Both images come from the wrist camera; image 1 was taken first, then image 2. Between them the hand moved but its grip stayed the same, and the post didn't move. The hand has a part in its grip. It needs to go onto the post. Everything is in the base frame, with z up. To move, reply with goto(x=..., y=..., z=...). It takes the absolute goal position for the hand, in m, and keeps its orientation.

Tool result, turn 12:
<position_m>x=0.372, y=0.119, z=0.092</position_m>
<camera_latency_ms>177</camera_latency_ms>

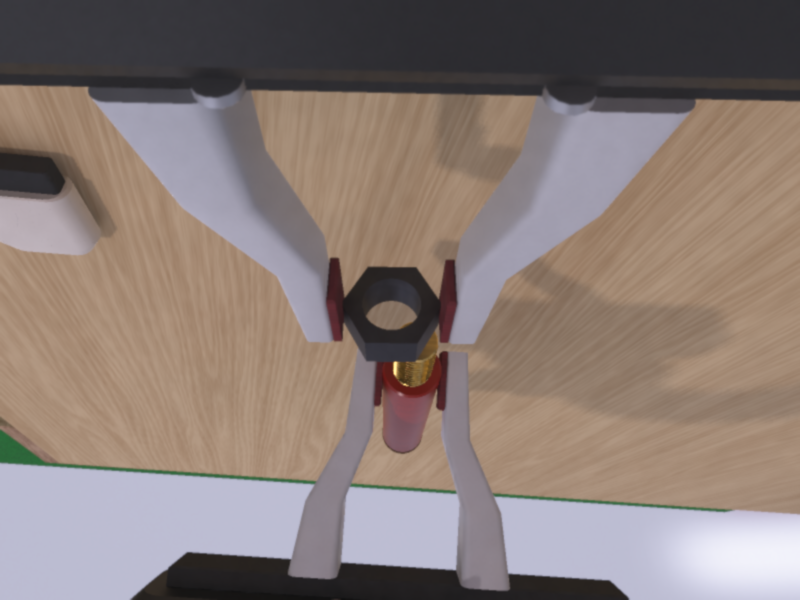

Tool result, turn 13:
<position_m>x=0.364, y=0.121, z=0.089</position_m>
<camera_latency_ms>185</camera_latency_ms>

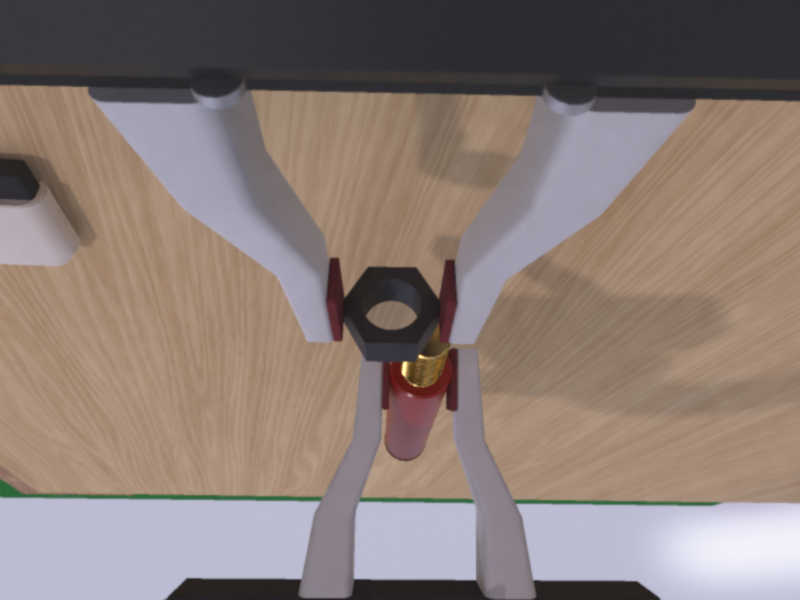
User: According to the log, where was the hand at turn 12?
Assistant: x=0.372, y=0.119, z=0.092
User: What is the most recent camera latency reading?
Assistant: 185 ms
